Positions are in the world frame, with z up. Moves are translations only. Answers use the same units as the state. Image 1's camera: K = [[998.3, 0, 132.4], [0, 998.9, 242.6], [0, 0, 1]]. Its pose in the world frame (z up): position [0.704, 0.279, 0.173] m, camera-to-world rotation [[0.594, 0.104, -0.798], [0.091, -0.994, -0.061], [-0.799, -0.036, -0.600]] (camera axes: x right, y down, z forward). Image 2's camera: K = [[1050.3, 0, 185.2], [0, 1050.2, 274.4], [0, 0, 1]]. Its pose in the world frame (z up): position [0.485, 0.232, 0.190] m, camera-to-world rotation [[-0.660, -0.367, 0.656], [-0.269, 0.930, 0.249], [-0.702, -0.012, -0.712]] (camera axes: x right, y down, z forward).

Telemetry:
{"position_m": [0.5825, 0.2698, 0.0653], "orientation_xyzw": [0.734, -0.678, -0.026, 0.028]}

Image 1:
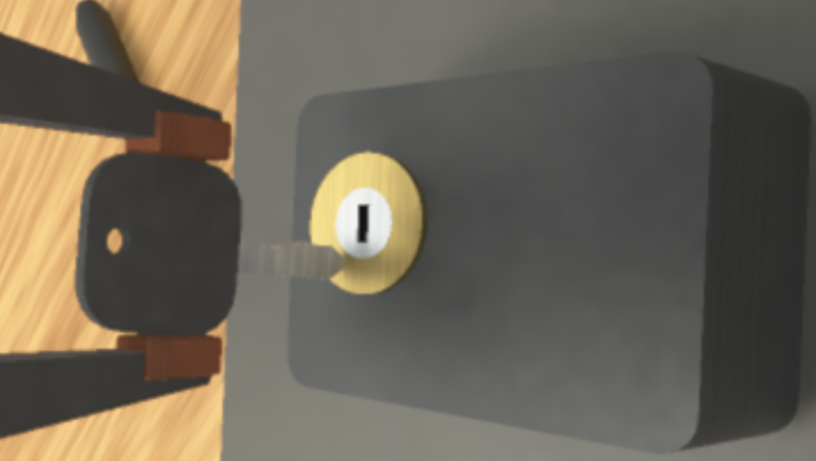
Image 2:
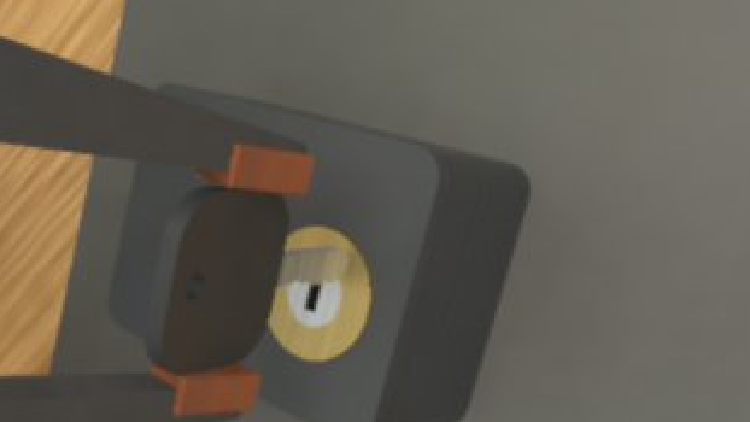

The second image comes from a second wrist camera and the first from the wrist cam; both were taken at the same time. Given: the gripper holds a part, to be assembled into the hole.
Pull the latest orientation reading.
[0.734, -0.678, -0.026, 0.028]

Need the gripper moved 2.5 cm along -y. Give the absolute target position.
[0.5825, 0.2448, 0.0653]

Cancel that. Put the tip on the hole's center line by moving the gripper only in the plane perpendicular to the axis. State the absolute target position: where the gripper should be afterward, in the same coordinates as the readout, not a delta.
[0.5863, 0.2771, 0.0653]
